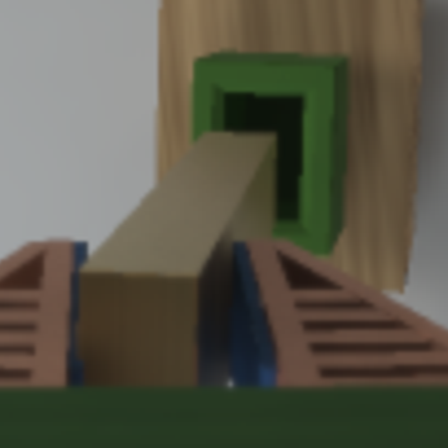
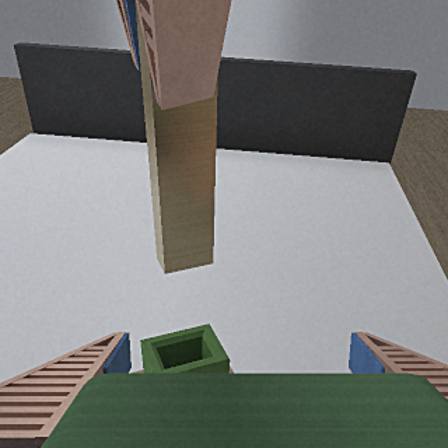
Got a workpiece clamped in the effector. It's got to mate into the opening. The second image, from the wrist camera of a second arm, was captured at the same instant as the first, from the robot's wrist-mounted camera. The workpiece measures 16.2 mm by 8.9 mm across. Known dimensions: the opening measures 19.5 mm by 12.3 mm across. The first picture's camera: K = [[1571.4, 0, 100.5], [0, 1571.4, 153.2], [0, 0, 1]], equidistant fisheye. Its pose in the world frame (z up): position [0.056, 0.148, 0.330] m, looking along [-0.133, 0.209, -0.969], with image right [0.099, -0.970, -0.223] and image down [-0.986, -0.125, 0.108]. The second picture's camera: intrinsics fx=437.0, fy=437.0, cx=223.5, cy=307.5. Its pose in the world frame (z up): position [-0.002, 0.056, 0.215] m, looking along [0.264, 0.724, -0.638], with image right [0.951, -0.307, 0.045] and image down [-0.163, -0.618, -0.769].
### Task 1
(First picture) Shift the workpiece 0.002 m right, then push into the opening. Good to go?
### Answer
No. That move goes the wrong way. Tilt the workpiece's rear end 2 deg left, pivoting on its leading end. Shift the workpiece 0.002 m left. Then slide it straight in.
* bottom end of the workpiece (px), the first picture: [238, 197]
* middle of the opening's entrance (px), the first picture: [261, 158]
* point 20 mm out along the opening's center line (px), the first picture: [243, 174]
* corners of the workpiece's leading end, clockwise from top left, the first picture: [205, 131], [276, 134], [272, 261], [202, 258]
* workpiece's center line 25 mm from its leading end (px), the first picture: [217, 234]
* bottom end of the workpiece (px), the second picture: [185, 261]
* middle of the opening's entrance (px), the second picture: [184, 349]
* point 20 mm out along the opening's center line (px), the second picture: [183, 309]
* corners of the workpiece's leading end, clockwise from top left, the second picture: [156, 258], [203, 248], [213, 263], [164, 274]
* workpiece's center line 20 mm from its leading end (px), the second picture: [183, 205]
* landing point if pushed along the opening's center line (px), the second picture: [186, 353]
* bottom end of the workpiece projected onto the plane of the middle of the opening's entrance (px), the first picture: [277, 159]
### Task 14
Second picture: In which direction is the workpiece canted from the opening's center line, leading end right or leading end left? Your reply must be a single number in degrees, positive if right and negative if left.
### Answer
1
